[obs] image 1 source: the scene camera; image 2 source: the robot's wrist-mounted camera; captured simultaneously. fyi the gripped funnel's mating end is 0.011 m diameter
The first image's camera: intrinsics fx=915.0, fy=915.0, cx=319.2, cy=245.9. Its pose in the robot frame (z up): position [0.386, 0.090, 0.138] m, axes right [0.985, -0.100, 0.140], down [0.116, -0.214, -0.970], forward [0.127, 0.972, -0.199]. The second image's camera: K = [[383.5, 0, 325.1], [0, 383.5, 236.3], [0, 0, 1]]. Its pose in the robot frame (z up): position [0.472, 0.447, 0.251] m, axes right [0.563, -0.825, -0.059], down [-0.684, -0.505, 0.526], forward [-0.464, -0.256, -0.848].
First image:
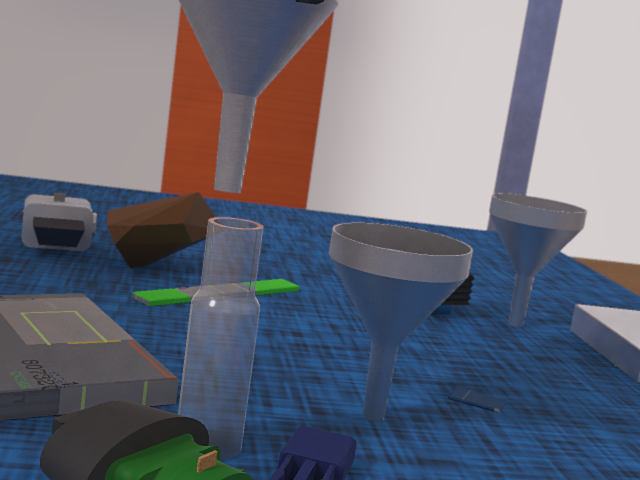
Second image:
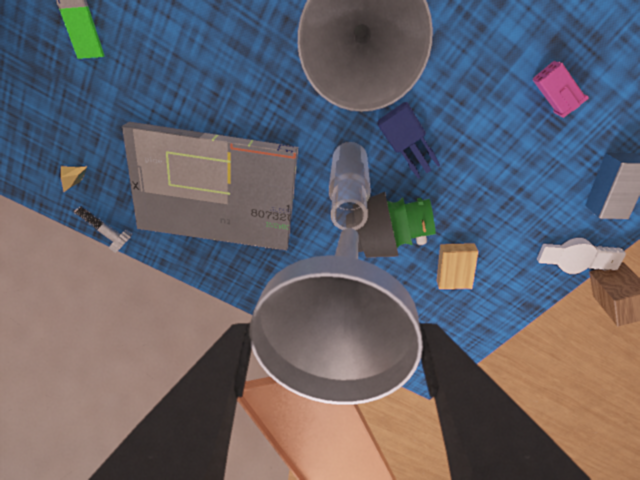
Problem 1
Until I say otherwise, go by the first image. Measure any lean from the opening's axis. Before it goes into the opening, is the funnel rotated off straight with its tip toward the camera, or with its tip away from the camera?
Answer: It's rotated with its tip toward the camera.

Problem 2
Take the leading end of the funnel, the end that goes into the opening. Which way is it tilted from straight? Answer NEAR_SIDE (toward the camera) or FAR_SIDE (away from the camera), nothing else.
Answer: NEAR_SIDE

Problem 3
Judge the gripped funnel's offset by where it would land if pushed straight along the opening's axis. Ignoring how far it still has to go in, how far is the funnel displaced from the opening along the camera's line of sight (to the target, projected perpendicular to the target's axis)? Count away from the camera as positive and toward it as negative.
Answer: -3.5 mm

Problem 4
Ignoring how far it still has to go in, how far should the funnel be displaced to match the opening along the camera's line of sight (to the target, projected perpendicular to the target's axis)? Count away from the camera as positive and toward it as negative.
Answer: +3.5 mm
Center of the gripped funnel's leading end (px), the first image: (227, 191)
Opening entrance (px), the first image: (236, 223)
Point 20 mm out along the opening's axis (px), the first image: (243, 164)
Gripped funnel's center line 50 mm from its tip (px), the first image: (247, 37)
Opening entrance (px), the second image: (349, 215)
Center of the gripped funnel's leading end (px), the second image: (349, 235)
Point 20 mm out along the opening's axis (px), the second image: (348, 236)
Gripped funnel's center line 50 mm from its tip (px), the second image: (340, 298)
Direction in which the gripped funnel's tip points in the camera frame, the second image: [0.12, -0.47, 0.87]
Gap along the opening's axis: 11.1 mm
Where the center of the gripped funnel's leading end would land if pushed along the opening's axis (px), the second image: (349, 224)
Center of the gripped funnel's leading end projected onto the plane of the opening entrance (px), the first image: (223, 223)

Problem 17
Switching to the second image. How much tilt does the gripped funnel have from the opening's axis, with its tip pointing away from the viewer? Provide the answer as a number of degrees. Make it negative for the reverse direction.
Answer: 3

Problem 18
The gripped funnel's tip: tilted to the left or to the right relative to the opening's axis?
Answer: Right

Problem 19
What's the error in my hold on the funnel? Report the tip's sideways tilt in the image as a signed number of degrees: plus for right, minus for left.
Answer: 4°
